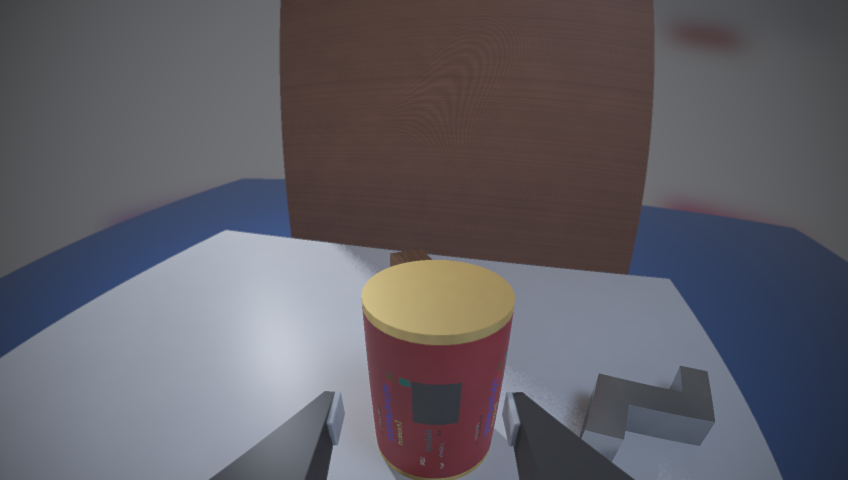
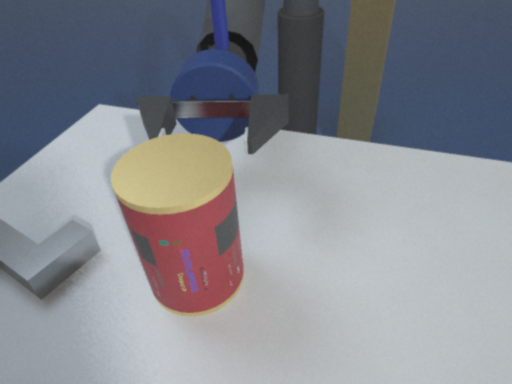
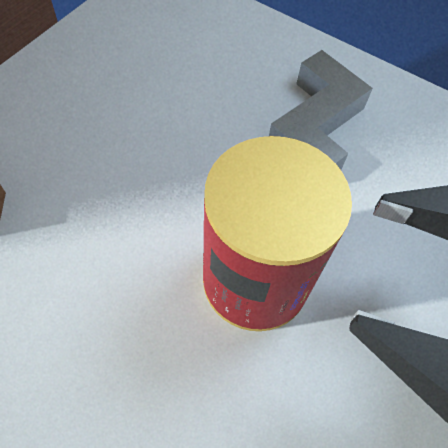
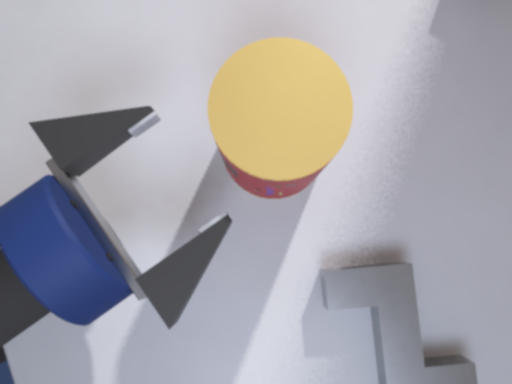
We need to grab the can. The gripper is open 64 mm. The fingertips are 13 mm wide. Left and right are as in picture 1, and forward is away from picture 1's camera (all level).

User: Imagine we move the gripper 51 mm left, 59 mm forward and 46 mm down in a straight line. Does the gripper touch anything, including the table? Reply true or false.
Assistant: true
